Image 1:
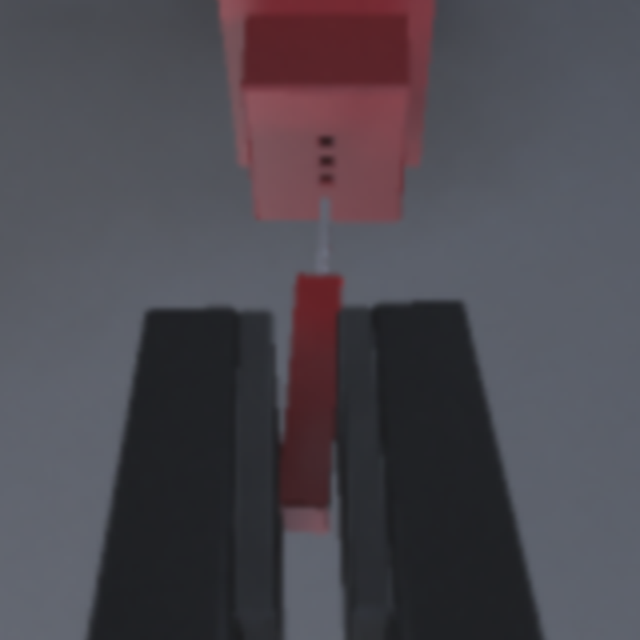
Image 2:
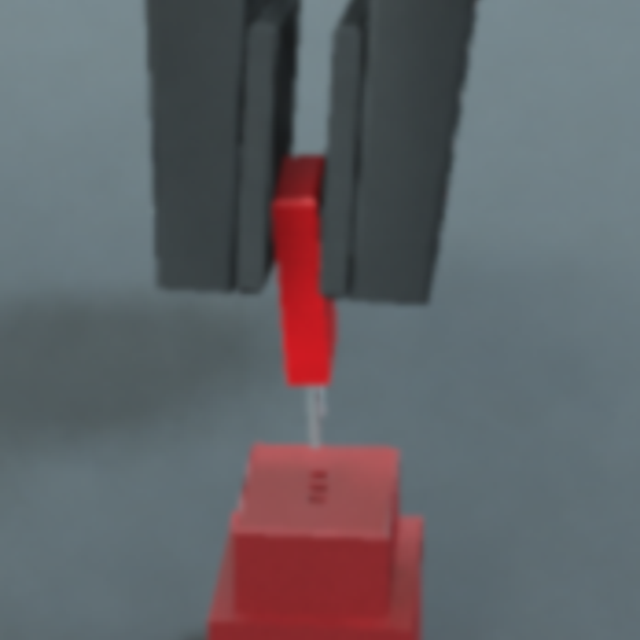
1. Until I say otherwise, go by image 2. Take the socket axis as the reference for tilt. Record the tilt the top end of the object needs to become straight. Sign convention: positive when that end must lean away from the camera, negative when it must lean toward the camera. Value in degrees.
8°
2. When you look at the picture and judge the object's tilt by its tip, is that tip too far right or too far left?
The tip is too far right.
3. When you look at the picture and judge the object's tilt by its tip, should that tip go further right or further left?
The tip should go further left.
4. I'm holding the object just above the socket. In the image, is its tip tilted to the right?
Yes
